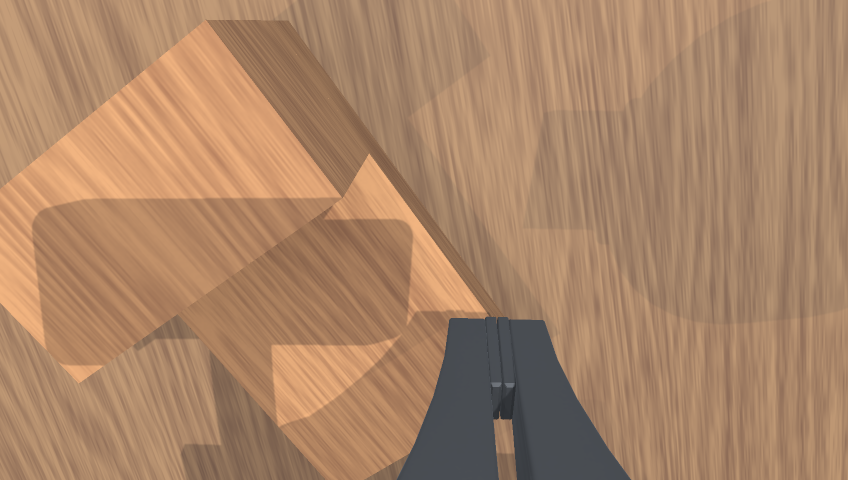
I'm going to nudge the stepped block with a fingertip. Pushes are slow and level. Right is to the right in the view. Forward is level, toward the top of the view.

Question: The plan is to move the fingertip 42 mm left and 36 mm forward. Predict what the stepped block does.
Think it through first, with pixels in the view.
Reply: The push goes from [495, 333] to [250, 135].
In the view, it goes mostly left.
The center of mass is at [262, 242]. Projected to the push's height, it's at [231, 279].
The push's line passes above the center of mass.
Pushing left, above the center of mass, turns it counterclockwise.
Answer: It slides, and turns counterclockwise by about 25° (seen from above).

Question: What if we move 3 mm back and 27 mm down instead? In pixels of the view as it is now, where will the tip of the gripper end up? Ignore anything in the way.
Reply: [486, 290]

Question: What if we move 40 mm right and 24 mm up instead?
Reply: [778, 412]

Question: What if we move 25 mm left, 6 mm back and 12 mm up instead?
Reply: [354, 395]

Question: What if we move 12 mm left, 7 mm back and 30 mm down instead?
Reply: [431, 299]
